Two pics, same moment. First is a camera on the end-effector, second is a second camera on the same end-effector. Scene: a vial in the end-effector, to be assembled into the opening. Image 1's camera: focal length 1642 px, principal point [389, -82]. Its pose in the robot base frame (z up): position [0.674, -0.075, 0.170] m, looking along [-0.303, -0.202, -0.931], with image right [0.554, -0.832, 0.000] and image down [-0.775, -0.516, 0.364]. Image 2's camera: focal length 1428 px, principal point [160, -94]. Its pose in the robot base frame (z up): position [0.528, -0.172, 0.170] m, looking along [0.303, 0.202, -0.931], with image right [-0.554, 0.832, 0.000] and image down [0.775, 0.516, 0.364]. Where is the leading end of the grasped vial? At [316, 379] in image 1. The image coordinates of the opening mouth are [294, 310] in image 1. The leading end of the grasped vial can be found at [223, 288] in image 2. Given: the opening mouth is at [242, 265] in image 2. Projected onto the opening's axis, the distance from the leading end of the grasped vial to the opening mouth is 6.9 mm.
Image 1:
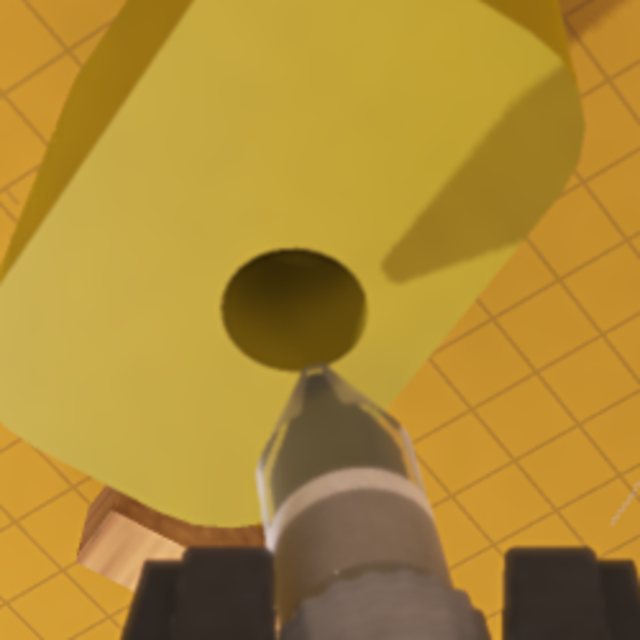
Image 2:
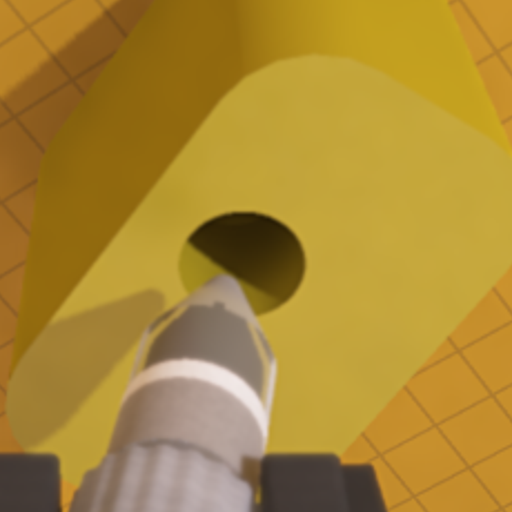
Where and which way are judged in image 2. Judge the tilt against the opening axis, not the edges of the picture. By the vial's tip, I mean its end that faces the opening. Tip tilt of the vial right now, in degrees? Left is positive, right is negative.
-10°
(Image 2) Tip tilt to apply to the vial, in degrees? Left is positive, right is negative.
+10°
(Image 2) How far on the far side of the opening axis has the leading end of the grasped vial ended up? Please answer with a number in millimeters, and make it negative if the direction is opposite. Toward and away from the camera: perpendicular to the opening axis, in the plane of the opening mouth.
-2
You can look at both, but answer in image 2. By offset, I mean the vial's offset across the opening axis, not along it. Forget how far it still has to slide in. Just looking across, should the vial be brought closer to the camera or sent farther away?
farther away
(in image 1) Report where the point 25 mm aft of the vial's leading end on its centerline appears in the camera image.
[363, 593]
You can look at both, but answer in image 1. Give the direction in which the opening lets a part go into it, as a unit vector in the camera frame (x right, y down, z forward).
[0.00, -0.36, 0.93]
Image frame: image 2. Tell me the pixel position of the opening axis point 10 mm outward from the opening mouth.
[247, 326]
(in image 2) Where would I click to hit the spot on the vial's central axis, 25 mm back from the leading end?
[182, 468]
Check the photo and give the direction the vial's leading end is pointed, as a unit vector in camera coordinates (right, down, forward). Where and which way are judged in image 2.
[0.18, -0.35, 0.92]
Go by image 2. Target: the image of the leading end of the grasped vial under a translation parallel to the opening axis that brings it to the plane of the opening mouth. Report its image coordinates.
[220, 247]
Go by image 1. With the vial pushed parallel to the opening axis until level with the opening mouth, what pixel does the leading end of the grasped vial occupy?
[319, 331]
